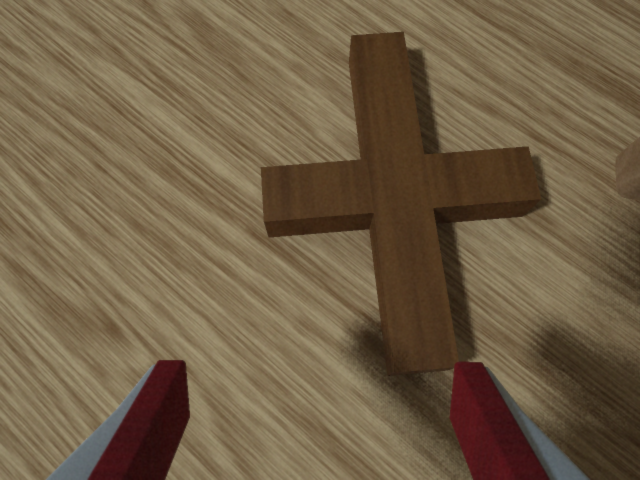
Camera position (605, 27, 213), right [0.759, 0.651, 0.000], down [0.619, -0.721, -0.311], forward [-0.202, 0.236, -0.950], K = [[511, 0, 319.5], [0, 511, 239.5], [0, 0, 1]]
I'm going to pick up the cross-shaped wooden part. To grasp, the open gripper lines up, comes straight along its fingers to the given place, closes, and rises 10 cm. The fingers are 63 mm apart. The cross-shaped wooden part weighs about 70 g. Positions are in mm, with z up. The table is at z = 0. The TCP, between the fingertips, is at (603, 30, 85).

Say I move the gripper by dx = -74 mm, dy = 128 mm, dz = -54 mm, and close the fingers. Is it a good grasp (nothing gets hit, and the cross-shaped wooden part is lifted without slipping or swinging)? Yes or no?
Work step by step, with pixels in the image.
Open fingertips: (309, 41) and (456, 42)
Their height above the table: 31 mm
Way in: clear.
Between the pads: nothing. They close 8 mm short of it.
Answer: No

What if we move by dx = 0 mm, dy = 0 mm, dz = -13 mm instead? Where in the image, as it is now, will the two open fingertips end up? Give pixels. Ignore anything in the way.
(200, 390) and (439, 392)

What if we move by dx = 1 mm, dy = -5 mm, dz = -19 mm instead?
(196, 408) and (426, 409)

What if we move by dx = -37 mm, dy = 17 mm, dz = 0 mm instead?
(135, 240) and (375, 242)

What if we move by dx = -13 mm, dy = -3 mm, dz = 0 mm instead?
(141, 363) and (400, 365)

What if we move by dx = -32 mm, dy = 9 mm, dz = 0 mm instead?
(125, 276) and (371, 278)
